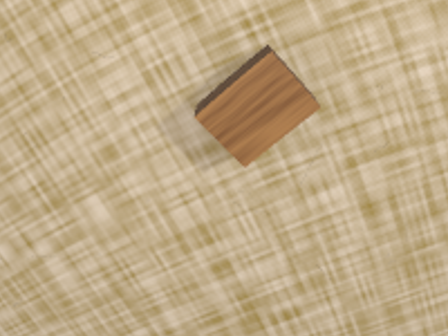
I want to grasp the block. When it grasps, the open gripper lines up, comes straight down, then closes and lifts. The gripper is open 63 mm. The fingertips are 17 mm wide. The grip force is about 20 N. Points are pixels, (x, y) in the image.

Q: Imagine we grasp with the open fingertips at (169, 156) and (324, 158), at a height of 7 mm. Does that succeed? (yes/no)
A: no
